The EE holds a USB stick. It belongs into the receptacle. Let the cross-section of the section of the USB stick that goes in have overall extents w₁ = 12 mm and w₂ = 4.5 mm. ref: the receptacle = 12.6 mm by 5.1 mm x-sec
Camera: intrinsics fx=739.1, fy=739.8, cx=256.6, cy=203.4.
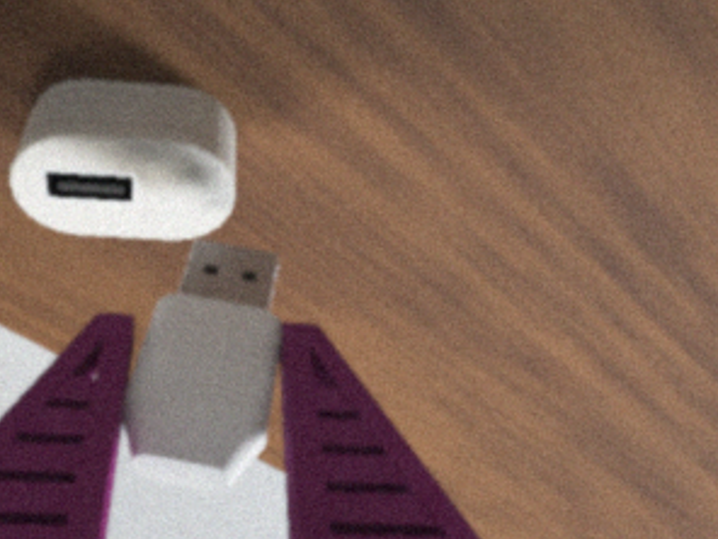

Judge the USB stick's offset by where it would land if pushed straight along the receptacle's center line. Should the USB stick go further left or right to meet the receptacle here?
left
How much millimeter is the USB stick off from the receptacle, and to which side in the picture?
22 mm to the right
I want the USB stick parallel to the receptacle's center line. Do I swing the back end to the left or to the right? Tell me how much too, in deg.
Right, 9.8°
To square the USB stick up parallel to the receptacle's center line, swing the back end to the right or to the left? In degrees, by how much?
Right, 9.8°
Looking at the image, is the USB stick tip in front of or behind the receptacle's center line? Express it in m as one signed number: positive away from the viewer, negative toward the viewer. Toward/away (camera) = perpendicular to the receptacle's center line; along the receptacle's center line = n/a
0.002
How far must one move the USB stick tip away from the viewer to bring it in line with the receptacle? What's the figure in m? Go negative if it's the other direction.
-0.002
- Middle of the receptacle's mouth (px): (89, 187)
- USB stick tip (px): (236, 256)
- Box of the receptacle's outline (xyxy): [44, 170, 133, 202]
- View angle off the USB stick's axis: 44.4°
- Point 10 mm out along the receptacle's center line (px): (78, 234)
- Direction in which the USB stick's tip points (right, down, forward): [0.15, -0.63, 0.76]
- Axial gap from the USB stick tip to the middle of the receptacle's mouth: 0.009 m
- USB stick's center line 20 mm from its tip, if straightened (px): (235, 372)
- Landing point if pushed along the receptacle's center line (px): (236, 215)
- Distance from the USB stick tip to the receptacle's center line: 0.022 m
